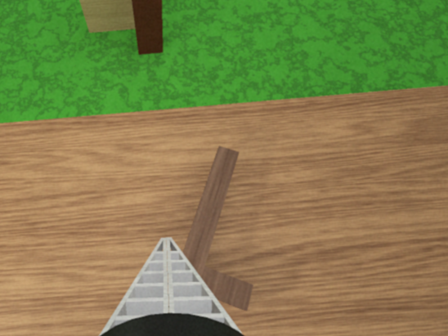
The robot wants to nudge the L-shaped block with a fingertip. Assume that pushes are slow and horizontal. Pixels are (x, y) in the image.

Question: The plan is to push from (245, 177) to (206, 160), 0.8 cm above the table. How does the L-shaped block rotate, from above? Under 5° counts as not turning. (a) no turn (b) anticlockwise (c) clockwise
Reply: b
